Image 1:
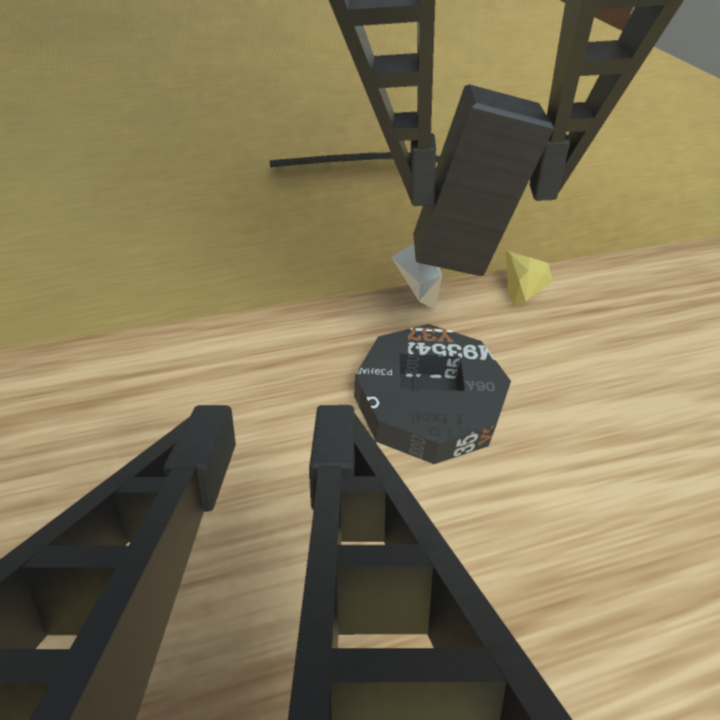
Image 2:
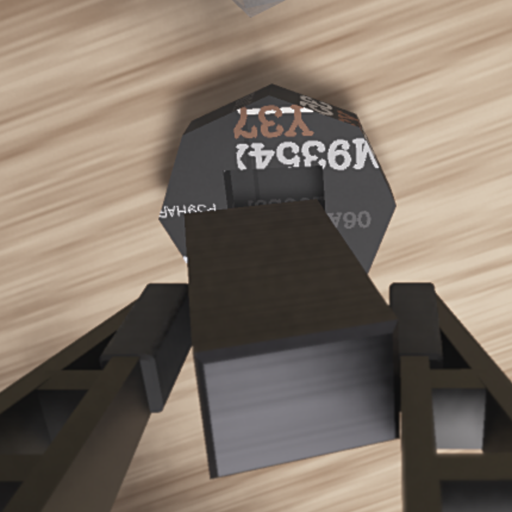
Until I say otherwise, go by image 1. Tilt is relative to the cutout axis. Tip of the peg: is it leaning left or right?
Left.

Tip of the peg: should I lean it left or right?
Right.

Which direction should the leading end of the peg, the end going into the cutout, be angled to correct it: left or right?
right

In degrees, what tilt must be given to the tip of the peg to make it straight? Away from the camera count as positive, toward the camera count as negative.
+5.7°

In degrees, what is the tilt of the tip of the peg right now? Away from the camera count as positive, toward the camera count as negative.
-5.7°

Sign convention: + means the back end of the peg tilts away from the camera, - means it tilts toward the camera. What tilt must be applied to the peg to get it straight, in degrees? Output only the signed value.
-5.7

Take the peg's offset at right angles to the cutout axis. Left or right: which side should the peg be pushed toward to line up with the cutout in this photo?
right

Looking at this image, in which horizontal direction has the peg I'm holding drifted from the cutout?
To the left.

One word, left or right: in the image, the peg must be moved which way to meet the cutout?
right

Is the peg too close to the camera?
No.

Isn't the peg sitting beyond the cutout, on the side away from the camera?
Yes

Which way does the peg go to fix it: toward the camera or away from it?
Toward the camera, 8.5 mm.
